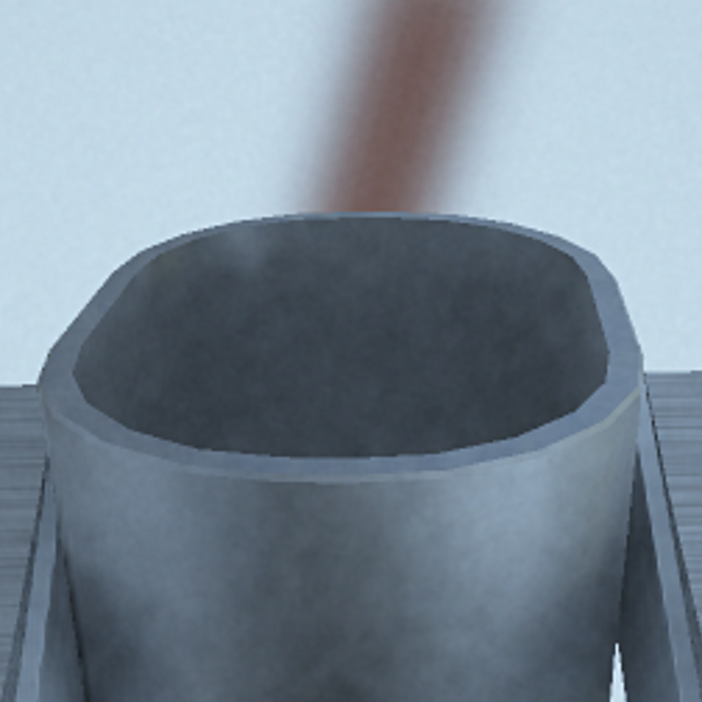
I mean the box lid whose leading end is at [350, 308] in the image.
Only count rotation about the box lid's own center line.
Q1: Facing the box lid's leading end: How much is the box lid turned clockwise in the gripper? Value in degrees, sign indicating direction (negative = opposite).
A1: 5
